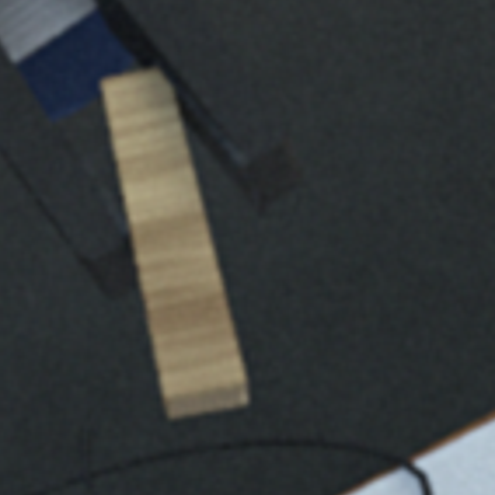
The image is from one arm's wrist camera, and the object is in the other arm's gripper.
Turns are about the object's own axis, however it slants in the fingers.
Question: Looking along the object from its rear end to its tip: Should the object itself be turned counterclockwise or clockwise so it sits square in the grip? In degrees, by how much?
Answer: Clockwise, 15°
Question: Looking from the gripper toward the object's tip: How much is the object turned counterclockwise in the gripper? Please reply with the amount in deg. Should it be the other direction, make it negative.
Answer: 15
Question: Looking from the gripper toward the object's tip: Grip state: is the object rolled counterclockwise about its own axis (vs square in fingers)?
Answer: Yes
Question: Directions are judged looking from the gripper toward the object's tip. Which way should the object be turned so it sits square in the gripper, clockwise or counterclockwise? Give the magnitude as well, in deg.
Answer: Clockwise, 15°
